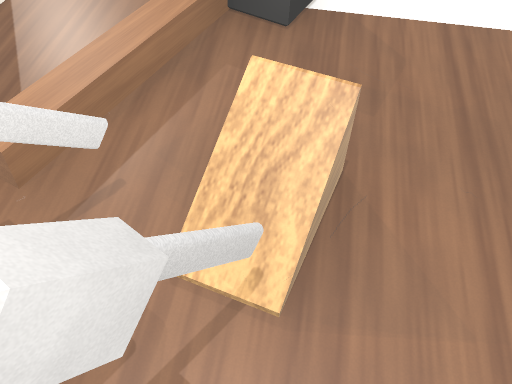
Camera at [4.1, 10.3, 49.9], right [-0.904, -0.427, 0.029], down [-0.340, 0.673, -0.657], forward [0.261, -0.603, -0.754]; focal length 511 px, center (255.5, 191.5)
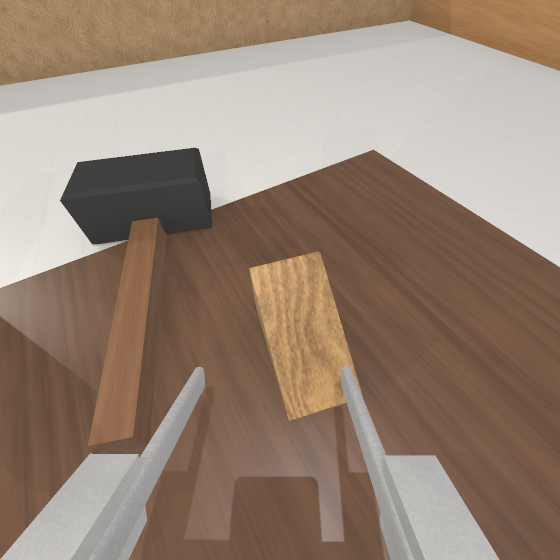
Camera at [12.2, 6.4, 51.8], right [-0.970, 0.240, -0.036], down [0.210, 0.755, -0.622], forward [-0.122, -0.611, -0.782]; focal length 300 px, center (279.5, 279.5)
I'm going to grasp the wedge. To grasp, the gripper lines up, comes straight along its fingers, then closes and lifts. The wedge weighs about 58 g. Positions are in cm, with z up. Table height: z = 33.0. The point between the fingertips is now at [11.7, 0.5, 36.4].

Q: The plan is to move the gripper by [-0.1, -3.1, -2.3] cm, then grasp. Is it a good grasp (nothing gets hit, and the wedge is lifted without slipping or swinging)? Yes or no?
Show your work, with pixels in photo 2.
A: Open fingertips: [211, 343] and [320, 342]
Their height above the table: 1.1 cm
Way in: a finger hits the wedge at [326, 359].
Answer: No

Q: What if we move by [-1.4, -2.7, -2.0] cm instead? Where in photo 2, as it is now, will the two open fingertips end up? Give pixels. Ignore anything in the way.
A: [230, 342] and [342, 342]

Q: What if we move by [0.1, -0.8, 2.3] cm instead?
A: [190, 343] and [338, 342]

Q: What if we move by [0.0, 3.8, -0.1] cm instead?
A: [212, 457] and [371, 458]

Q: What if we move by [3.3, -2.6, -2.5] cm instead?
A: [158, 365] and [271, 364]

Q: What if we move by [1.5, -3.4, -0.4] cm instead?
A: [176, 331] and [295, 329]
